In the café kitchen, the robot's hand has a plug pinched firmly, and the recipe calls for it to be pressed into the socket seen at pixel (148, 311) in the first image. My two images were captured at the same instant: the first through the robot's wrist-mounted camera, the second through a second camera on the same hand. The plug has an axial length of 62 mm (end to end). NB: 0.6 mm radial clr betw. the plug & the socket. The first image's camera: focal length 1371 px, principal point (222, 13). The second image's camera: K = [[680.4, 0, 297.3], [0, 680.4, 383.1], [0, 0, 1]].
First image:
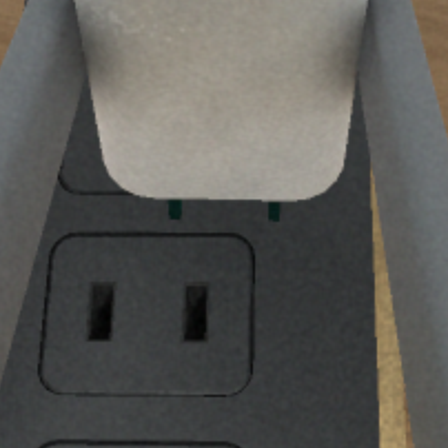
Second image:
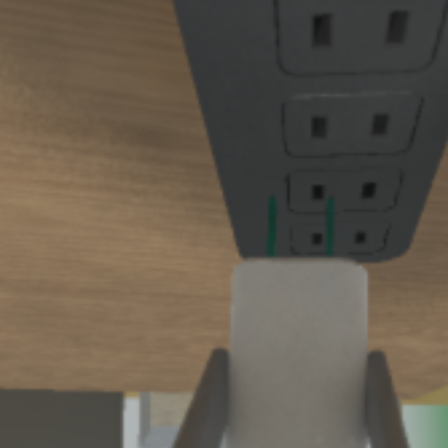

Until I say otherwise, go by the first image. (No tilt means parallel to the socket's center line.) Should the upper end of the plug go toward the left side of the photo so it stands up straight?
Yes
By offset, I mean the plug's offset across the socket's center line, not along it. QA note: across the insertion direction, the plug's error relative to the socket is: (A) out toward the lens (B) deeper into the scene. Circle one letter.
B
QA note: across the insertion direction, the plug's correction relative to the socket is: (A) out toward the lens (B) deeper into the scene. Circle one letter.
A
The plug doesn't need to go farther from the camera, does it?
No, it doesn't.
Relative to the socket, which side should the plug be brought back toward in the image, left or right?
Left
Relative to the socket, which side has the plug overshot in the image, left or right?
Right
